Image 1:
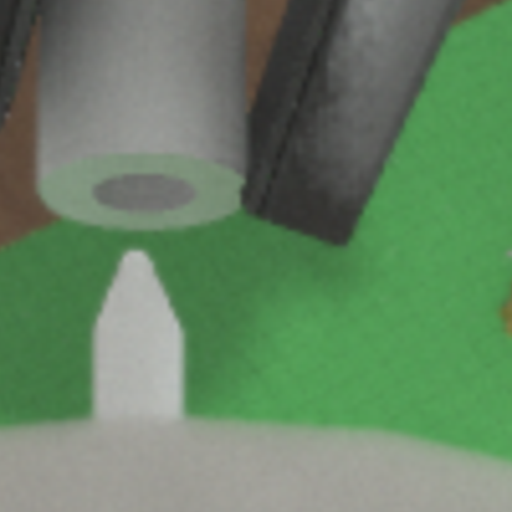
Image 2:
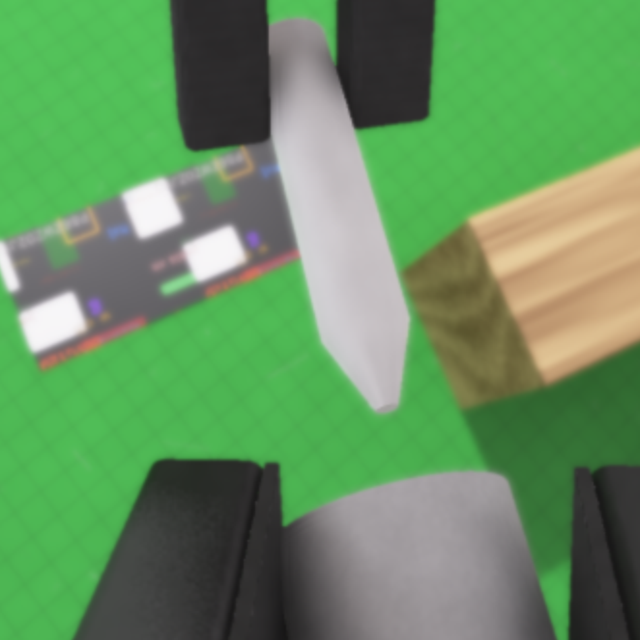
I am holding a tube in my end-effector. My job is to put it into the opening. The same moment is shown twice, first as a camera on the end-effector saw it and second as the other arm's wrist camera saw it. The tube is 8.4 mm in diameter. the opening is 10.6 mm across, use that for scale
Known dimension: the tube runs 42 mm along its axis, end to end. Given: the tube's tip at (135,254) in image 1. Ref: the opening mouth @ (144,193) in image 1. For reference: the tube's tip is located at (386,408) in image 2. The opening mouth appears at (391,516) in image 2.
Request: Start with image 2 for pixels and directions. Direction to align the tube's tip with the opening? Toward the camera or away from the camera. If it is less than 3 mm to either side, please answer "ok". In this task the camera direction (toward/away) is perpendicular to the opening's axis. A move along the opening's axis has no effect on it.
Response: Away

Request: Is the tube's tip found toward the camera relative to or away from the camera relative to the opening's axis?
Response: Toward

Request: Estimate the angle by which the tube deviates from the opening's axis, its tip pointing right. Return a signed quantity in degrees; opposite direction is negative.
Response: 1

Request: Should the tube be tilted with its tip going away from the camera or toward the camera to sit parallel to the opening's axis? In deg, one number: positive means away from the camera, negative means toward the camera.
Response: 0
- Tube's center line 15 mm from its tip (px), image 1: (138,407)
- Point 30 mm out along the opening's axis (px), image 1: (148,489)
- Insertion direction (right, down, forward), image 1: [-0.02, -0.99, 0.10]
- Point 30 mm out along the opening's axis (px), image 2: (317,216)
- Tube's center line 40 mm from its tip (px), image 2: (291,54)
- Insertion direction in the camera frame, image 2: [0.22, 0.78, -0.59]
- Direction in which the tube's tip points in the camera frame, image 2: [0.23, 0.78, -0.59]
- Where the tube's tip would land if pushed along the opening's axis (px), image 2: (410,498)
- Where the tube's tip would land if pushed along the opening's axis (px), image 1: (134,176)

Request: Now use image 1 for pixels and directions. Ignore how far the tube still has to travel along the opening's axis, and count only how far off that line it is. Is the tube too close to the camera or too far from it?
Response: Too close

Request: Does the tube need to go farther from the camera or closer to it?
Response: Farther from the camera, by 4 mm.
